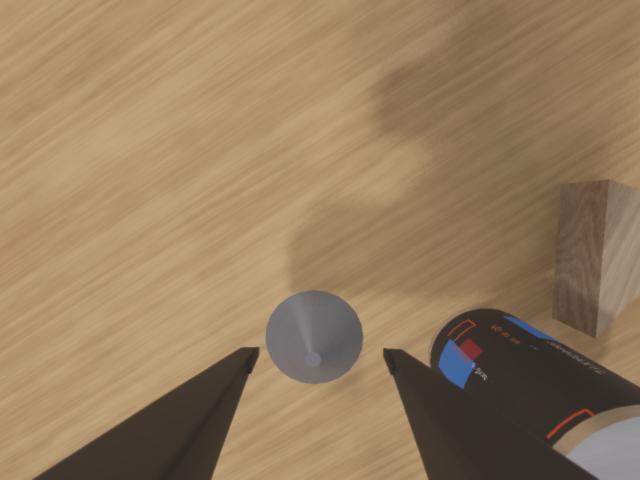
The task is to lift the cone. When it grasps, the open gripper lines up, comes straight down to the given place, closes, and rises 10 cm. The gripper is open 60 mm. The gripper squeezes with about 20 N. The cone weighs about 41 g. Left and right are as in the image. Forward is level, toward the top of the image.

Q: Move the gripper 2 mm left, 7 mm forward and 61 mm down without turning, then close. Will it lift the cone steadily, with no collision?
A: No

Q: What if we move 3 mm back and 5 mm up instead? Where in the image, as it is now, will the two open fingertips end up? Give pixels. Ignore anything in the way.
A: (257, 361) and (384, 363)

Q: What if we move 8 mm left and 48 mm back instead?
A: (246, 441) and (365, 443)

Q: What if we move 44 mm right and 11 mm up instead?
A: (351, 362) and (485, 364)

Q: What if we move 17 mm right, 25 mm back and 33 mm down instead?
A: (299, 364) and (398, 365)

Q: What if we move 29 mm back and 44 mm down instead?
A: (275, 361) and (367, 362)

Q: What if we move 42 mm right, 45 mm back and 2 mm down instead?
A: (344, 433) and (463, 435)

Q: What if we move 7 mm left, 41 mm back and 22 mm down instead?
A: (256, 400) and (360, 401)
